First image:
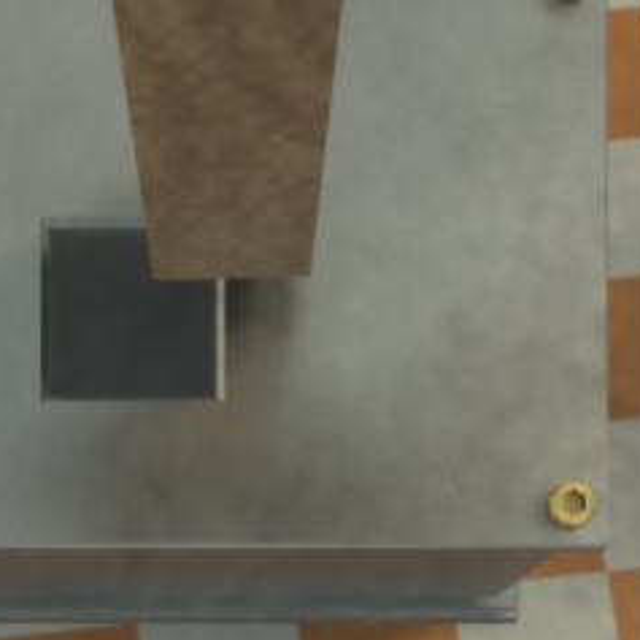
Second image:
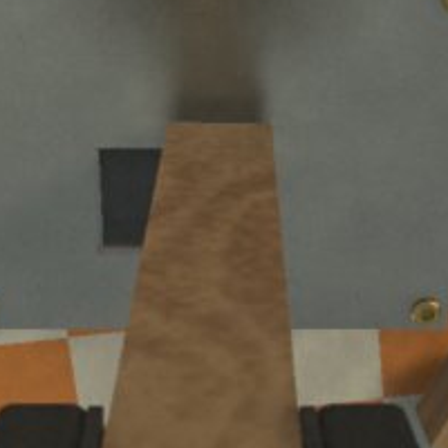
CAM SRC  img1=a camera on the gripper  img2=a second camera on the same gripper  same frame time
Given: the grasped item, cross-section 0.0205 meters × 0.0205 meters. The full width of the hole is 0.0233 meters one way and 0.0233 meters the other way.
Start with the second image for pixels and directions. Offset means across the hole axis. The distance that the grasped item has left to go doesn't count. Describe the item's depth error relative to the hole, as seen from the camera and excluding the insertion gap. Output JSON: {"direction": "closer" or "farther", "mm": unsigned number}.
{"direction": "closer", "mm": 11.2}
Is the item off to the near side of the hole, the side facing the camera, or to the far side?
near
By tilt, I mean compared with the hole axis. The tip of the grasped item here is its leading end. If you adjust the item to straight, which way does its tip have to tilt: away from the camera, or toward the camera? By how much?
Toward the camera, 3 degrees
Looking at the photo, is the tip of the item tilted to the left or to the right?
To the right.
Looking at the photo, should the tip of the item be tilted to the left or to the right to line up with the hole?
To the left.
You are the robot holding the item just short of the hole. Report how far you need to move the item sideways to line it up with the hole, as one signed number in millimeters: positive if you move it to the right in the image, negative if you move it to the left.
-13.1 mm
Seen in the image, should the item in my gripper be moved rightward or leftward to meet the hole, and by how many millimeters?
Leftward, 13.1 mm
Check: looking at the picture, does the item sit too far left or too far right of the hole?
Too far right
